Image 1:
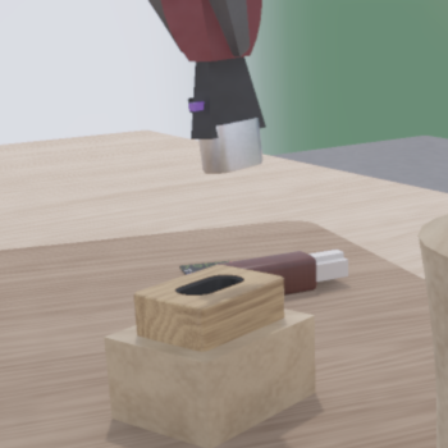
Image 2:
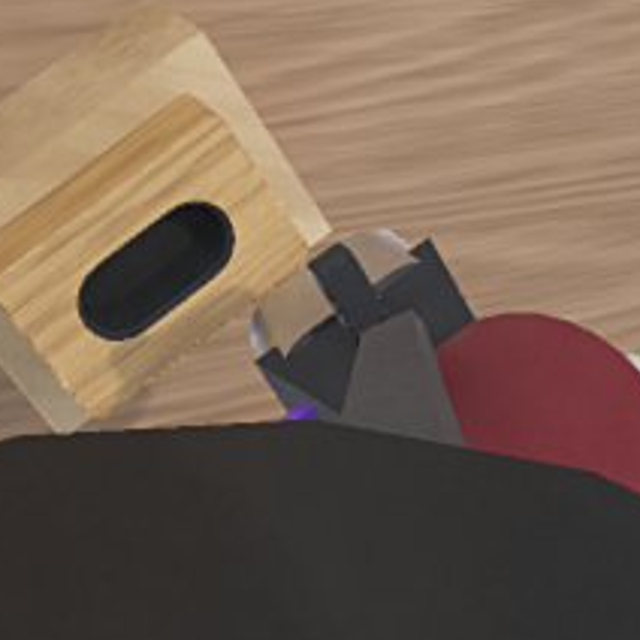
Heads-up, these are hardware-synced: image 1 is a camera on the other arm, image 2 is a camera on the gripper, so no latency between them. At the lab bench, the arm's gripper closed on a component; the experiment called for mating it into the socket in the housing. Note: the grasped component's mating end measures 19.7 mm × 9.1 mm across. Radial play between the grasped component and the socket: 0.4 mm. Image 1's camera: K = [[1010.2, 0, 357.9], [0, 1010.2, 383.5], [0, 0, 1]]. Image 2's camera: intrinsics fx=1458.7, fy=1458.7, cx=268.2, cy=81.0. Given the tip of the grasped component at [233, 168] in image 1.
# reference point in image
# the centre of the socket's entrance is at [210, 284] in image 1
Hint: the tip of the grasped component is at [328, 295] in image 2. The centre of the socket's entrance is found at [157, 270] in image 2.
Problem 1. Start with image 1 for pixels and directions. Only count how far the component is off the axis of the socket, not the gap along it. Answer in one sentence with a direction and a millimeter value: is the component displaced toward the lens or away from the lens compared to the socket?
It is displaced 10 mm away from the lens.
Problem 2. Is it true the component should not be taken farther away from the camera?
Yes
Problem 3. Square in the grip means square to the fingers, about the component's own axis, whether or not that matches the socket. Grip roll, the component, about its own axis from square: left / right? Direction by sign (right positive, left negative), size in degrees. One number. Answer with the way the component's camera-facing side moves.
-4
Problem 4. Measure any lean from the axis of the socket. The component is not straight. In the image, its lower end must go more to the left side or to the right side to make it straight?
left
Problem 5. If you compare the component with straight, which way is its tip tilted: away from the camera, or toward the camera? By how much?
Toward the camera, 2 degrees
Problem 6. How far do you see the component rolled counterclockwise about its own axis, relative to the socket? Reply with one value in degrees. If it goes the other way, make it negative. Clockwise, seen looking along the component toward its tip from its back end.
-2
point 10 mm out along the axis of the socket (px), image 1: [208, 248]
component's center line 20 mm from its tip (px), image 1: [224, 90]
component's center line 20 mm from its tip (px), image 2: [400, 366]
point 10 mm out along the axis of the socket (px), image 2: [182, 301]
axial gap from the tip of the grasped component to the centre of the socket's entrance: 29 mm
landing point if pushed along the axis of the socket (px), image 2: [234, 207]
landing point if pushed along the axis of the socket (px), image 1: [238, 274]
